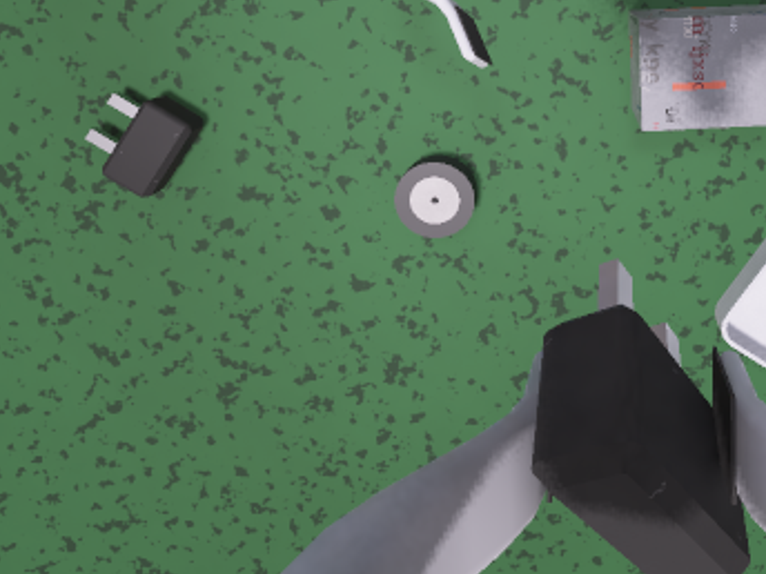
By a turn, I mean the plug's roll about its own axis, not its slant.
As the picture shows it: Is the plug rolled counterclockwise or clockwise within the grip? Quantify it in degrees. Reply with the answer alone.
counterclockwise, 26.7°

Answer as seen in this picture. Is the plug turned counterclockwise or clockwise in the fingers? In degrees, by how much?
counterclockwise, 26.7°

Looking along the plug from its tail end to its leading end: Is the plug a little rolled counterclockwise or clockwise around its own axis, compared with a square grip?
counterclockwise

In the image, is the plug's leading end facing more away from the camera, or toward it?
away

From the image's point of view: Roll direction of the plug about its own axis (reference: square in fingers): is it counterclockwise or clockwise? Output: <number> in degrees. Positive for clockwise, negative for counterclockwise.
-26.7
